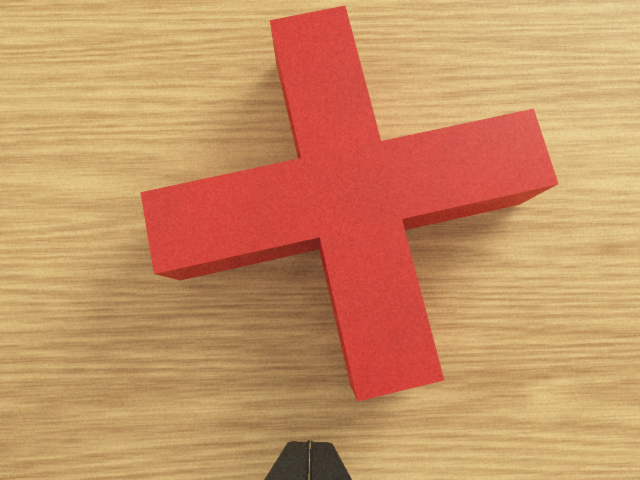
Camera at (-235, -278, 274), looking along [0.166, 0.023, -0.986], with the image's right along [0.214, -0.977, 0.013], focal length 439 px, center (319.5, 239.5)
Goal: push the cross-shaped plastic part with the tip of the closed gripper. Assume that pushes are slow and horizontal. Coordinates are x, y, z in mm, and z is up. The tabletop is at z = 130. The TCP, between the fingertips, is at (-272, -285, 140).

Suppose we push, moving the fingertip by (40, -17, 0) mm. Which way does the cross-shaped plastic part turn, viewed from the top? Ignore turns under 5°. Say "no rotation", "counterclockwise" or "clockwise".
counterclockwise

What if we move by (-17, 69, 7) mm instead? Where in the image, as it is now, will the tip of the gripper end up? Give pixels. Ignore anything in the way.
(43, 465)
